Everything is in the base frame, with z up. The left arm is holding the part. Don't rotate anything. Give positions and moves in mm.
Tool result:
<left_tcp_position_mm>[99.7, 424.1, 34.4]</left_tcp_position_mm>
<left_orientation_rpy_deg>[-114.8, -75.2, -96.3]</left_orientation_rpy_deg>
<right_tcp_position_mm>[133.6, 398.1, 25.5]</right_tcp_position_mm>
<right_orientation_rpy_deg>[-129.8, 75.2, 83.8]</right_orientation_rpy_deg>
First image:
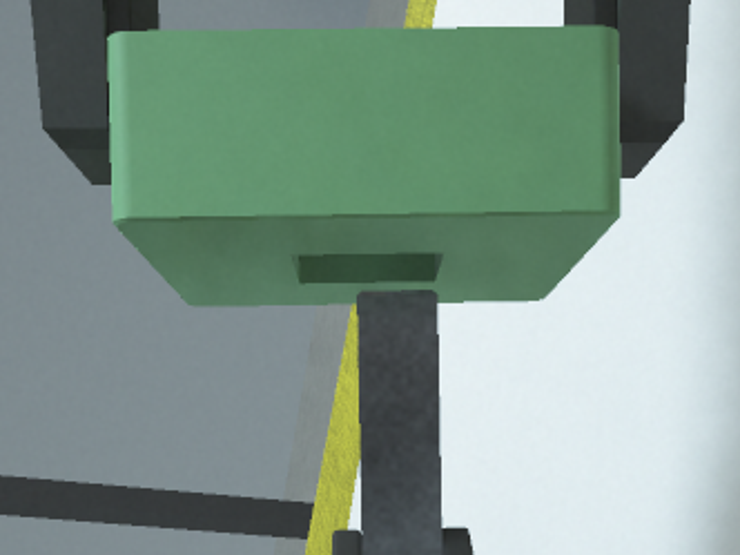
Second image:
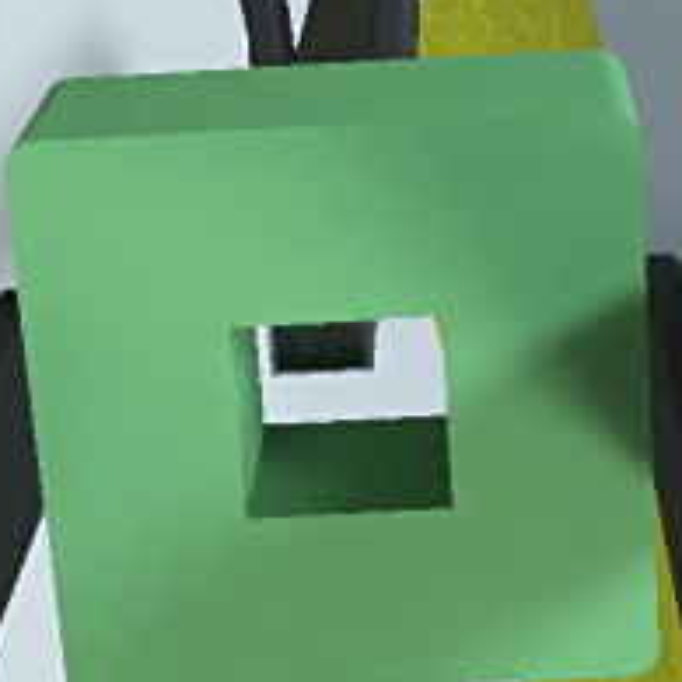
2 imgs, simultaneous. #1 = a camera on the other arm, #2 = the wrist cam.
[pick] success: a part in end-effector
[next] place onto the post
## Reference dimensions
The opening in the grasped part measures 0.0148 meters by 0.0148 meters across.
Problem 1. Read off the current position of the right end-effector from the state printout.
[133.6, 398.1, 25.5]
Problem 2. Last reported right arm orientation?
[-129.8, 75.2, 83.8]
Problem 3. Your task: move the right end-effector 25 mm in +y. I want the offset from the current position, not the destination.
[0.0, 25.0, 0.0]
